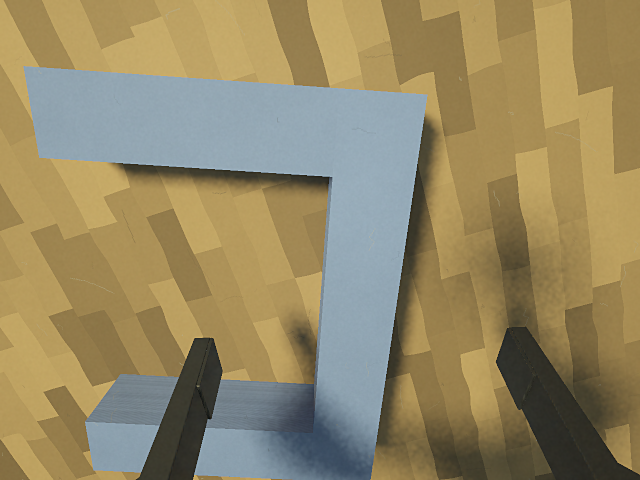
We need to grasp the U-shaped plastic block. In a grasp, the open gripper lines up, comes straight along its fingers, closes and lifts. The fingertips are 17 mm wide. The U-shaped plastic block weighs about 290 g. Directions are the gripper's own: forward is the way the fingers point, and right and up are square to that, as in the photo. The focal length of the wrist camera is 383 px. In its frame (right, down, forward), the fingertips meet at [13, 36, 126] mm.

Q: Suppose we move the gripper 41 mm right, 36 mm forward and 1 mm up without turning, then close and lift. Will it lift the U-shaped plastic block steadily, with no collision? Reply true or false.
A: false

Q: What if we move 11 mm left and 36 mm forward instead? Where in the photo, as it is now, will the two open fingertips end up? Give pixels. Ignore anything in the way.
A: [209, 284] and [437, 276]

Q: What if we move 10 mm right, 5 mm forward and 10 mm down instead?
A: [253, 360] and [516, 351]

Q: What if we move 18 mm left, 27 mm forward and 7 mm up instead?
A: [181, 285] and [426, 276]

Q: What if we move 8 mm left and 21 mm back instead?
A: [176, 414] and [502, 403]
